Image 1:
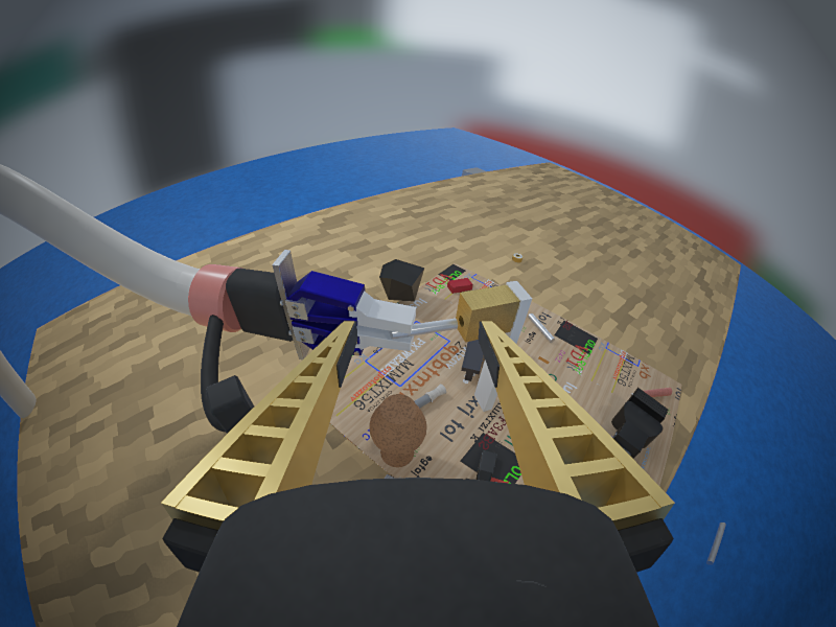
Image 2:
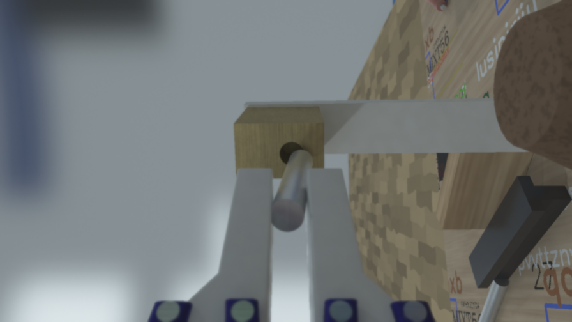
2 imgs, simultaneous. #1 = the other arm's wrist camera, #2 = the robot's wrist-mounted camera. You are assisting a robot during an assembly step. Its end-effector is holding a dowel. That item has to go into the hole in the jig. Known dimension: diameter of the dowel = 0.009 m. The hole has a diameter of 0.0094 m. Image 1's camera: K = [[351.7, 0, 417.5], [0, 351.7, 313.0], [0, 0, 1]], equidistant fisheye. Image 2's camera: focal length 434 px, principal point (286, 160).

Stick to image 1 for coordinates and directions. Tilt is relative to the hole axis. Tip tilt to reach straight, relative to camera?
3° toward the camera.
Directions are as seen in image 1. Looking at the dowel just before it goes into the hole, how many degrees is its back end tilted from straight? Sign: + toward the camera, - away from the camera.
+3°
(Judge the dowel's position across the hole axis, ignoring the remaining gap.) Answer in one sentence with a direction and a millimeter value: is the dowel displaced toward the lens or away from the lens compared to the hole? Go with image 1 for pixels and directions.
It is displaced 4.0 mm away from the lens.
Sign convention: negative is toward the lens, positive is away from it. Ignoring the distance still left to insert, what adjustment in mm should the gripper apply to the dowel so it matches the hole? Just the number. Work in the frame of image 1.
-4.0
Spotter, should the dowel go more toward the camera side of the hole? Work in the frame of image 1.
Yes
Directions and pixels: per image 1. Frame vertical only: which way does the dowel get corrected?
Toward the top
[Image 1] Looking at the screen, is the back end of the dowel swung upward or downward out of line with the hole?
upward
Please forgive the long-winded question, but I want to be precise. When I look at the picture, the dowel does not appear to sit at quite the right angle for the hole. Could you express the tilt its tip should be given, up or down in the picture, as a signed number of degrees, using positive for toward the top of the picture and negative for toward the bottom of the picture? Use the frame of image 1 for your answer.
+3°
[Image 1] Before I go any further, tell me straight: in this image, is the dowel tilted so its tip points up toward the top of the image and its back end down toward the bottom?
No
